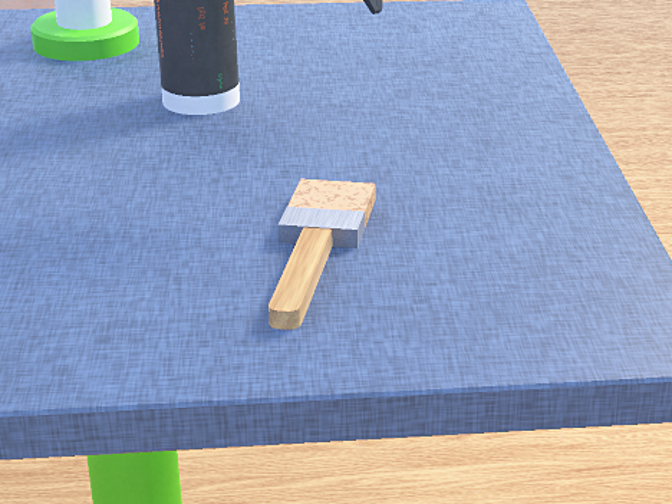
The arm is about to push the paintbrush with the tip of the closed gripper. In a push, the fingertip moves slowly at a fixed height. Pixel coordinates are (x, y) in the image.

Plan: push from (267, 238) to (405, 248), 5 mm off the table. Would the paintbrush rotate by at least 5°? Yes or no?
Yes
